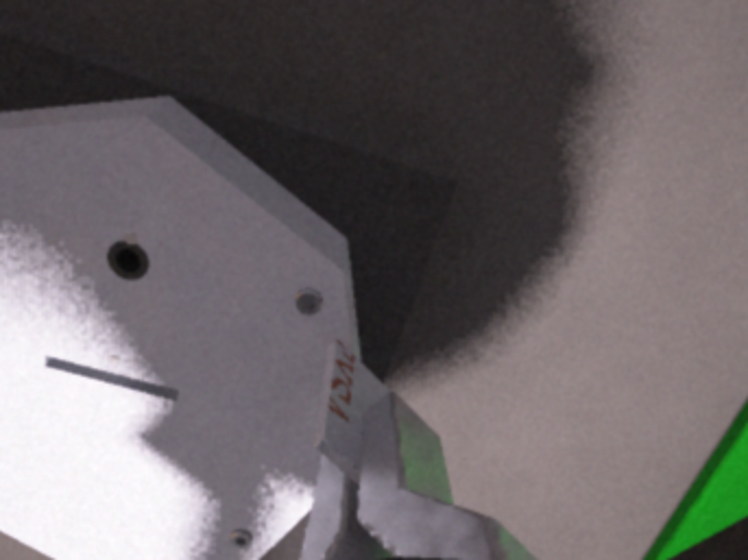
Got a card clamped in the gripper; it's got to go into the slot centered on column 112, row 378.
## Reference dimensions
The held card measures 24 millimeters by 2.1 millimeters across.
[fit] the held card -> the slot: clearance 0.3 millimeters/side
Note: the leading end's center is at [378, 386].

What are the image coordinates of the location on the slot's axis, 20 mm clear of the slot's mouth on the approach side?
[76, 438]
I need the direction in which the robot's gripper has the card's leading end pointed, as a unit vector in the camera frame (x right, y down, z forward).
[0.02, -0.56, 0.83]
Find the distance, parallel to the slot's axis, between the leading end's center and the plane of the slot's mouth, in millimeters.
1.2 mm
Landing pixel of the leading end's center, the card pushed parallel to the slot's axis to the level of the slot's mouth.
[378, 382]
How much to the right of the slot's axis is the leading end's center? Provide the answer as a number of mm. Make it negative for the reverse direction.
46.6
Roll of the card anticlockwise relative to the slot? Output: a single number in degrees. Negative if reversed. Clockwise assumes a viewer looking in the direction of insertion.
-31
